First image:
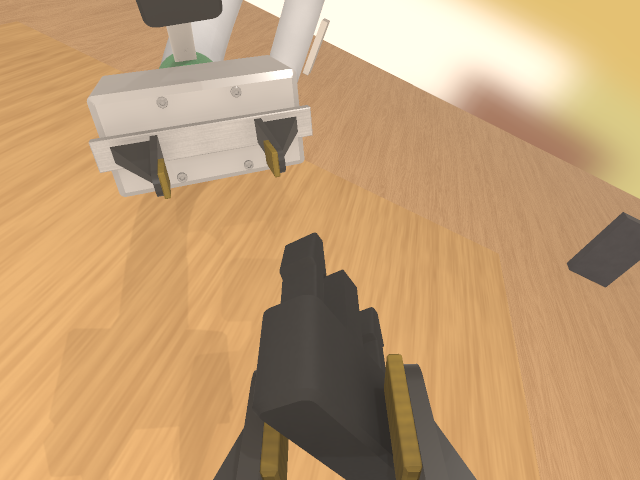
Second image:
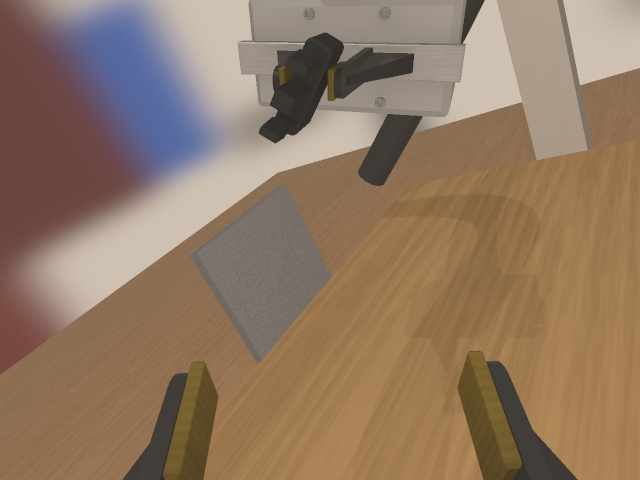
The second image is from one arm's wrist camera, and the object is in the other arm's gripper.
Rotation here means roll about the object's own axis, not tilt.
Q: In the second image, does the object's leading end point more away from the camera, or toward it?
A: Toward

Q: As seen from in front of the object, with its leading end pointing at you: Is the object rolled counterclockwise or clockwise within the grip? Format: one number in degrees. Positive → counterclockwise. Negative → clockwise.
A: -27

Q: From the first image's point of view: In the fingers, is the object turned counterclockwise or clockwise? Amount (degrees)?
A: 27° counterclockwise

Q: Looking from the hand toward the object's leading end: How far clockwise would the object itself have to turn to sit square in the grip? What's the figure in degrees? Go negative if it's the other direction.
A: 27
